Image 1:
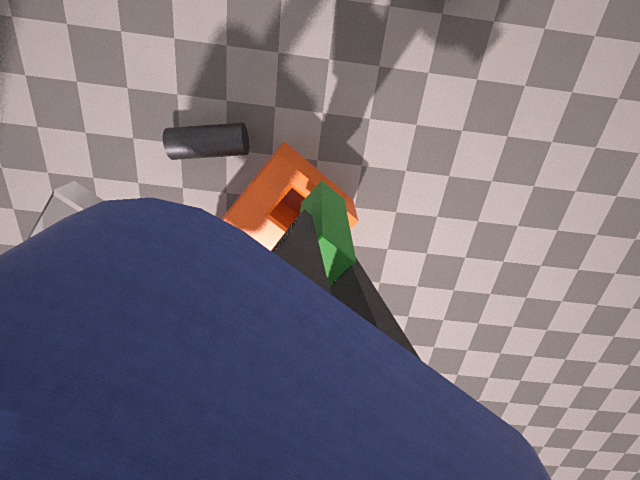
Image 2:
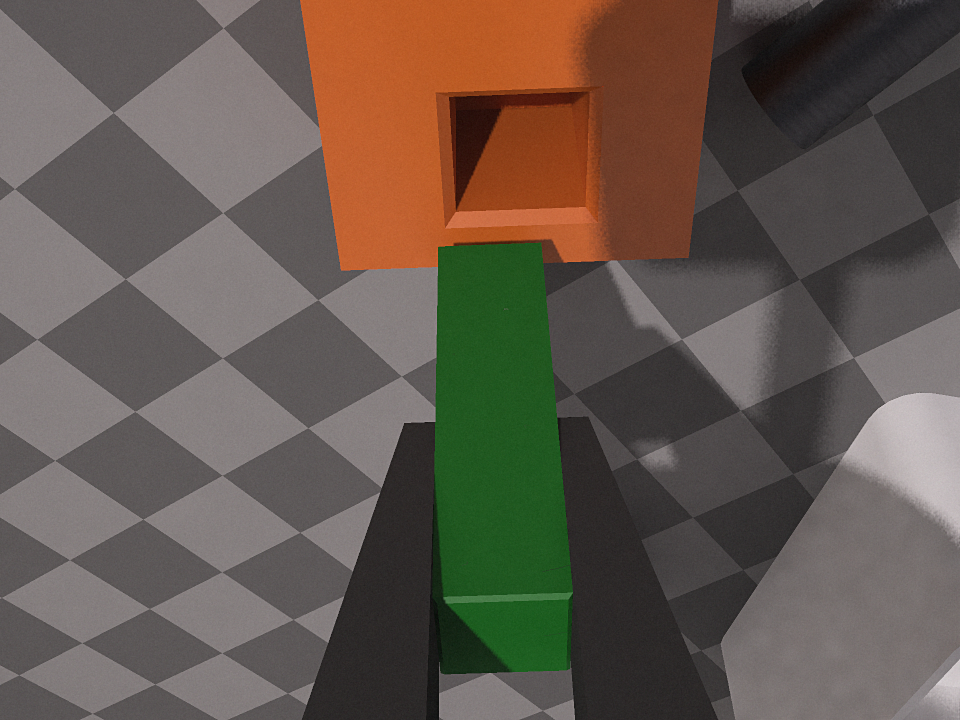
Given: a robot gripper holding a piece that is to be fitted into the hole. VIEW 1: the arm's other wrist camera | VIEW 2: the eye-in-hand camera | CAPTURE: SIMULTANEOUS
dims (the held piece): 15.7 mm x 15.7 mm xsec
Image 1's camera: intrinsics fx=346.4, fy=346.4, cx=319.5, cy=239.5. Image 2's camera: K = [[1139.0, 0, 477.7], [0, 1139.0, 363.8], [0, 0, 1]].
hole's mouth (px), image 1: [294, 213]
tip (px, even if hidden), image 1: [323, 200]
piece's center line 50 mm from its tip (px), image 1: [324, 244]
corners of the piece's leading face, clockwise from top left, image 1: [321, 181], [343, 199], [324, 219], [303, 201]
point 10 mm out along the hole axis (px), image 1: [293, 220]
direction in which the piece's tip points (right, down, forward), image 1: [0.00, -0.44, 0.90]
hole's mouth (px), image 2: [520, 160]
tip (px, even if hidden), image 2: [491, 282]
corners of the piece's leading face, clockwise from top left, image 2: [441, 247], [537, 243], [537, 315], [447, 319]
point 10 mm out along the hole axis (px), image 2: [523, 199]
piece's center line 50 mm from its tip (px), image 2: [500, 536]
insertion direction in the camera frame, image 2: [-0.01, -0.69, 0.73]
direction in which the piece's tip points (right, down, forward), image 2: [-0.01, -0.69, 0.73]
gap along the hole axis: 6.9 mm
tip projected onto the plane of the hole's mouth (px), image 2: [490, 255]
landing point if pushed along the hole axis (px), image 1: [323, 196]

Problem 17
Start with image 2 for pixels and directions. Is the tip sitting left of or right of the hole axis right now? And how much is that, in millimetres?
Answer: left, 5.5 mm

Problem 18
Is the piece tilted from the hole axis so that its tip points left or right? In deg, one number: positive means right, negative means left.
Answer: 0

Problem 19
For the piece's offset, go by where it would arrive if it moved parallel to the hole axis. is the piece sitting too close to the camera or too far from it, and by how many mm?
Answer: too far from the camera, 17.6 mm

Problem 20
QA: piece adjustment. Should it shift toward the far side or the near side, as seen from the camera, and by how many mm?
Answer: Near side, 17.6 mm

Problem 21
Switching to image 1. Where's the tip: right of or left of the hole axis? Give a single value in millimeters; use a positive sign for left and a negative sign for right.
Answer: -14.4

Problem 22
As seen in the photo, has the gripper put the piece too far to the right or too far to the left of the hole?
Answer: It has put it too far to the right.
